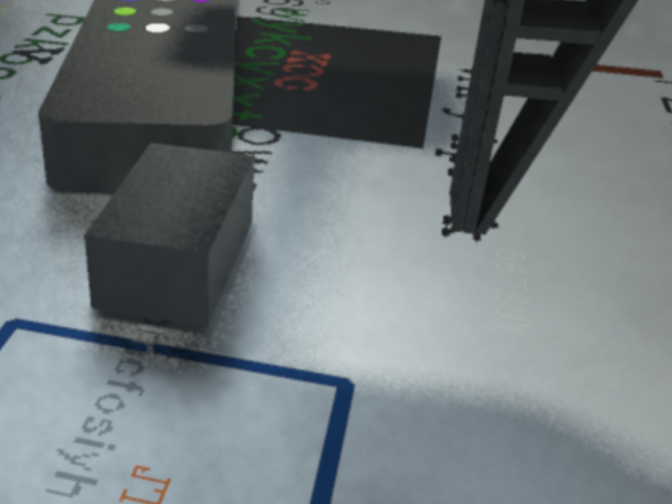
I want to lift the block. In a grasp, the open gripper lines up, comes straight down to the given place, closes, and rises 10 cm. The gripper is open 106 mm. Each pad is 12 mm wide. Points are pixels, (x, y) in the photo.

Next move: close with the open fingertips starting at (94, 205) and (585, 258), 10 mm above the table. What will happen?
It's held firmly, and lifts cleanly.
